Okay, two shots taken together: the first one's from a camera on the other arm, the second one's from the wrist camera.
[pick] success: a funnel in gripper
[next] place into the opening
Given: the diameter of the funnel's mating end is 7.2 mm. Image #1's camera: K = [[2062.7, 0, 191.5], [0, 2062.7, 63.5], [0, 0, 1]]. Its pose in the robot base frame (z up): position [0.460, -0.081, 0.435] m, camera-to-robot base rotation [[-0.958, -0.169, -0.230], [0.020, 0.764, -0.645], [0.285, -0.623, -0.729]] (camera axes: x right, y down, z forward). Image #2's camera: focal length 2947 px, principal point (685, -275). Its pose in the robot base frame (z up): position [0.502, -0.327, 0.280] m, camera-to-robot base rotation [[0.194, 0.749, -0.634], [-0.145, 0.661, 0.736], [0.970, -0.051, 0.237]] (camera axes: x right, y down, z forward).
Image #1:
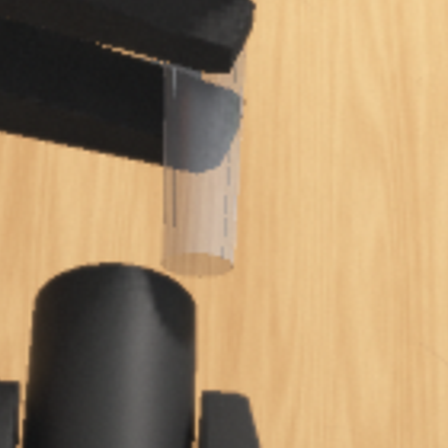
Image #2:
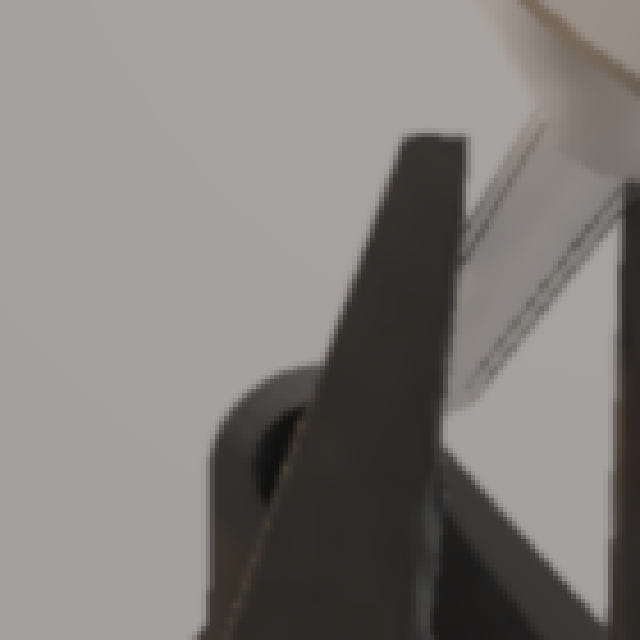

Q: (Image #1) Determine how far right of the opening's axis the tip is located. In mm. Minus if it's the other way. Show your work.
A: Tip at (197, 265), opening at (115, 311)
Gap along the axis ≈ 1.0 mm
Pushed straight in, it lands at (197, 275)
Its miss has a component of 80.4 px right
Scale that way ≈ 12.4 px/mm
Offset = 80.4 / 12.4 = 6.5 mm
So: 6.5
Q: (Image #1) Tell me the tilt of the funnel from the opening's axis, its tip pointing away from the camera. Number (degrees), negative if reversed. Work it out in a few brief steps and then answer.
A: Tip at (197, 265)
10 mm back along its center line: (201, 150)
If it were straight, that would be at (199, 167)
The difference has a component of 21.3 px closer to the camera
At about 7.65 px/mm, that's 21.3 / 7.65 = 2.8 mm
Its back end leans asin(2.8 / 10) = 16° that way, so its tip points farther from the camera
So: 16
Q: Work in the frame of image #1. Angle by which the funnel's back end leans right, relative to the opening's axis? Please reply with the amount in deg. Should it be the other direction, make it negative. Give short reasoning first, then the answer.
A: Tip at (197, 265)
10 mm back along its center line: (201, 150)
If it were straight, that would be at (199, 167)
The difference has a component of 0.8 px right
At about 12.09 px/mm, that's 0.8 / 12.09 = 0.1 mm
Its back end leans asin(0.1 / 10) = 1° that way, so its tip points left
So: 1
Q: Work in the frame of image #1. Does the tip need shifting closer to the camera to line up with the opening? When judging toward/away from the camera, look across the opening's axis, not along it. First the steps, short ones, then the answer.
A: Image #1: tip at (197, 265), opening at (115, 311)
Image #2: tip at (438, 368), opening at (328, 465)
Let g be the gap along the axis, d the offset away from image #1's camera, and s the offset to the right in image #1
s ≈ 6.5 mm
In image #1 it looks 4.0 mm out along the axis: 0.82 g - 0.57 d + 0.01 s = 4.0
In image #2 it looks 5.9 mm across the axis (right is positive): -1.0 d + 0.07 s = 5.9
Solving: g = 1.0 mm, d = -5.4 mm
So: No
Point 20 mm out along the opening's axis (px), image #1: (125, 124)
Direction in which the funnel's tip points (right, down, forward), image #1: [-0.04, 0.90, -0.43]
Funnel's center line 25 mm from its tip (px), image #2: (599, 131)
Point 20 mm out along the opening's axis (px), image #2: (342, 265)
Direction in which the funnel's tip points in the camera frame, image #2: [-0.39, 0.64, 0.66]
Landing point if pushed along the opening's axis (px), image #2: (437, 377)
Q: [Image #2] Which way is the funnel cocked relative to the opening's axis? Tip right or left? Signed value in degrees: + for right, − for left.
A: -16
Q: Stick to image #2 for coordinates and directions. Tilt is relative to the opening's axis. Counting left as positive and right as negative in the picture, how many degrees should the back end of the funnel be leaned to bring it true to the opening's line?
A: 16°
